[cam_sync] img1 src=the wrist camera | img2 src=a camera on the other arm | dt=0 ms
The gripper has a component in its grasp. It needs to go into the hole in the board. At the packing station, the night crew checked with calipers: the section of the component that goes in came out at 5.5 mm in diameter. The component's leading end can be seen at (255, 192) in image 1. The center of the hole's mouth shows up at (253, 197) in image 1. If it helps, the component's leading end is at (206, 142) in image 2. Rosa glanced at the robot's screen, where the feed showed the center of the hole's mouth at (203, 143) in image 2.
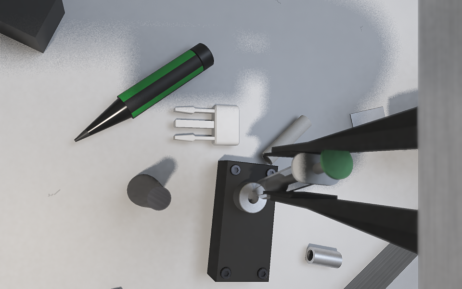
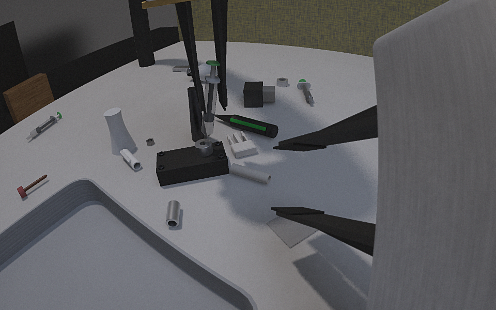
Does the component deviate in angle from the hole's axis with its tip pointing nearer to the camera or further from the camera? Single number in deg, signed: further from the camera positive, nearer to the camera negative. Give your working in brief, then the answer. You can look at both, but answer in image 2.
If it were straight, the component would be seen about 58° from end-on
It's seen about 60° from end-on
Its tail end leans 60 - 58 = 2° further from the camera, so its tip points nearer to the camera
Answer: -2

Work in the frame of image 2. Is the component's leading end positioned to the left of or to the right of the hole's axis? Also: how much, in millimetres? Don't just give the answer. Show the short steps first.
Tip at (206, 142), hole at (203, 143)
Gap along the axis ≈ 0.6 mm
Pushed straight in, it lands at (206, 143)
Its miss has a component of 3.4 px to the right
Scale that way ≈ 0.98 px/mm
Offset = 3.4 / 0.98 = 3.5 mm
Answer: 3.5 mm right

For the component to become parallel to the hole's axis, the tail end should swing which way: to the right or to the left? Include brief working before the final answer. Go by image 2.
Tip at (206, 142)
50 mm back along its center line: (210, 96)
If it were straight, that would be at (199, 97)
The difference has a component of 10.9 px to the right
At about 1.07 px/mm, that's 10.9 / 1.07 = 10.2 mm
Its tail end leans asin(10.2 / 50) = 12° that way, so its tip points to the left
Answer: left
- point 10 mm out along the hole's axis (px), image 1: (260, 199)
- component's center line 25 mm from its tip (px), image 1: (274, 185)
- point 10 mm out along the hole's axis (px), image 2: (201, 134)
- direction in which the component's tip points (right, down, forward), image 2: [-0.14, 0.84, 0.52]
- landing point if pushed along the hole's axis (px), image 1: (255, 192)

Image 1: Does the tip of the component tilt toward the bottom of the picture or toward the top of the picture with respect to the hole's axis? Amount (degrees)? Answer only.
12 degrees down

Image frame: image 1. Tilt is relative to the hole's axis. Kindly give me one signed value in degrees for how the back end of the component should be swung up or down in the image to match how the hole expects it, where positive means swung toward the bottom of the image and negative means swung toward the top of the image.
+12°
